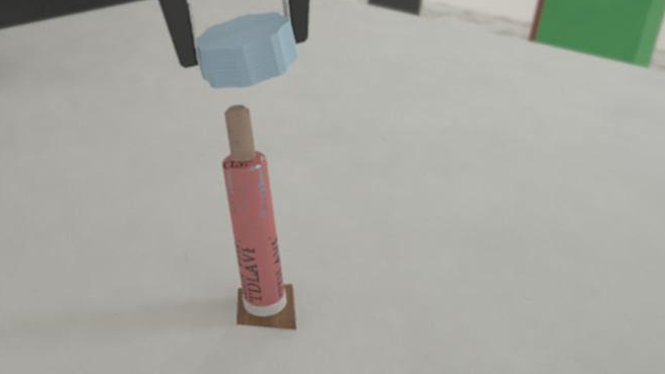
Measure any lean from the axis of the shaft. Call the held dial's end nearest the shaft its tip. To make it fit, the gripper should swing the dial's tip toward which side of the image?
Left
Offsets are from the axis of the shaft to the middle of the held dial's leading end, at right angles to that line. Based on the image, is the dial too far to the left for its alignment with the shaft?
No
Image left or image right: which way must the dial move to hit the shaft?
Image left
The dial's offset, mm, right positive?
6.9 mm
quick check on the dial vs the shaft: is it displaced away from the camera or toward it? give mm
away from the camera, 9.1 mm
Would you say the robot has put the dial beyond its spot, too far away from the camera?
Yes
